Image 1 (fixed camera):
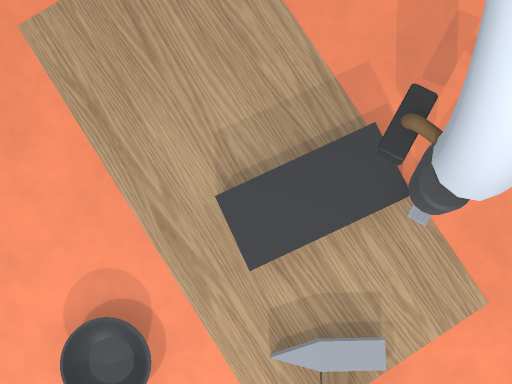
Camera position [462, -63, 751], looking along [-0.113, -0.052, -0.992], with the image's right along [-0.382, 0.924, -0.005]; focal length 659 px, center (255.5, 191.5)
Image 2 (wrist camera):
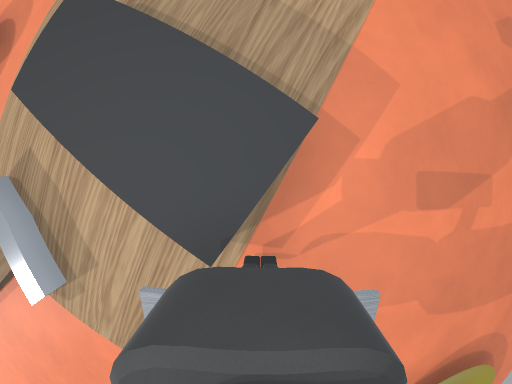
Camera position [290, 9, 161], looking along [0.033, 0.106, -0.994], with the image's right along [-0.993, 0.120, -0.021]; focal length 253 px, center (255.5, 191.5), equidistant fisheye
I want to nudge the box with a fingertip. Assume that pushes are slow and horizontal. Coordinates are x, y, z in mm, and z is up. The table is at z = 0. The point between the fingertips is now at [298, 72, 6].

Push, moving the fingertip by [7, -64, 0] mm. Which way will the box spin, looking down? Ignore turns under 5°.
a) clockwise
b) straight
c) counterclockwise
c

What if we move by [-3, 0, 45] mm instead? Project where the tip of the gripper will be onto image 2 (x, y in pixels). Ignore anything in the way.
[265, 296]

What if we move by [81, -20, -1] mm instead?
[140, 243]

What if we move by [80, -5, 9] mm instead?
[141, 268]

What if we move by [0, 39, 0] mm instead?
[266, 312]
